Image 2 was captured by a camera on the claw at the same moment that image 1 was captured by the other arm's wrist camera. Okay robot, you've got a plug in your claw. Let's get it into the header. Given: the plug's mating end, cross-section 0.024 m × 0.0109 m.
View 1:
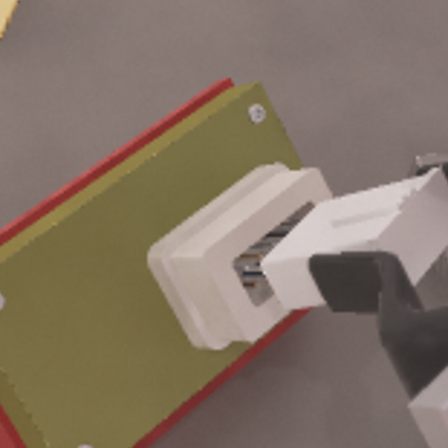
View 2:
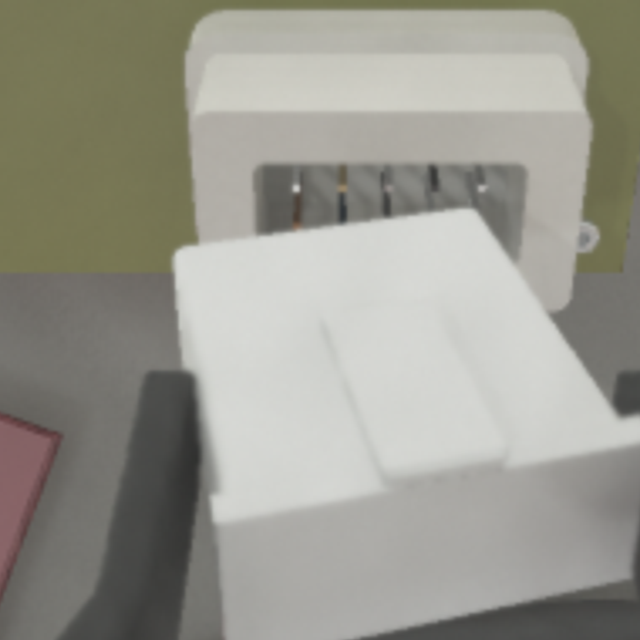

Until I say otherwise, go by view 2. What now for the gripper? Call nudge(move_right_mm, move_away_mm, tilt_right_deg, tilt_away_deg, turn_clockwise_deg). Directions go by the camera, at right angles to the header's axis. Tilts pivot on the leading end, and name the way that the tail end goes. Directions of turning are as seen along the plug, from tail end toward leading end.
nudge(5.2, 2.6, -14, 1, 0)
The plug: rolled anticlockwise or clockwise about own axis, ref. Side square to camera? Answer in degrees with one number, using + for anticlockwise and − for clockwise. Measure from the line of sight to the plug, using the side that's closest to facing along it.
-18
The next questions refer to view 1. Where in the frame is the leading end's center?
(303, 255)
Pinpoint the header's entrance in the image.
(284, 253)
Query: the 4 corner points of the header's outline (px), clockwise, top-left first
(230, 262), (311, 198), (335, 244), (255, 309)
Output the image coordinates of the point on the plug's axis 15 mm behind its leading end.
(367, 241)
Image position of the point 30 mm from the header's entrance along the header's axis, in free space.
(387, 248)
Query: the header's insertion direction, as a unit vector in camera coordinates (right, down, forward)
[-0.47, 0.04, 0.88]
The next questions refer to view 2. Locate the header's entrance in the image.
(389, 216)
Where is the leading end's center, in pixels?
(330, 283)
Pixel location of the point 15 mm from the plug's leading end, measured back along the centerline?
(383, 410)
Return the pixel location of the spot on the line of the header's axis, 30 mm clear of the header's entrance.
(408, 464)
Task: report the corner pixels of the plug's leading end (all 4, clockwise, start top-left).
(171, 246), (478, 204), (470, 316), (181, 362)
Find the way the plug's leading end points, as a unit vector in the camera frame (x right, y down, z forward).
[-0.24, -0.45, 0.86]
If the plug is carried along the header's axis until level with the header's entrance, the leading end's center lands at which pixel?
(330, 193)
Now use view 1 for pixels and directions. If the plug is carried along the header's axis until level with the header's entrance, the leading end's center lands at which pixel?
(261, 257)
